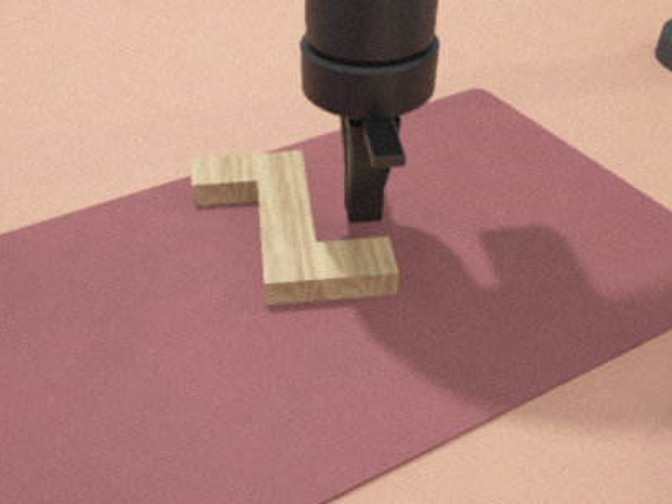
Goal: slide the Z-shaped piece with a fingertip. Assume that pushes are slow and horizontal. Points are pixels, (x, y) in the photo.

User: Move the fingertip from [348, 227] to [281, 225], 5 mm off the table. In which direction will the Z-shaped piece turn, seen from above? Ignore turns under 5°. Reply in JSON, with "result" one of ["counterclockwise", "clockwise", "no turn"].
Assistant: {"result": "no turn"}
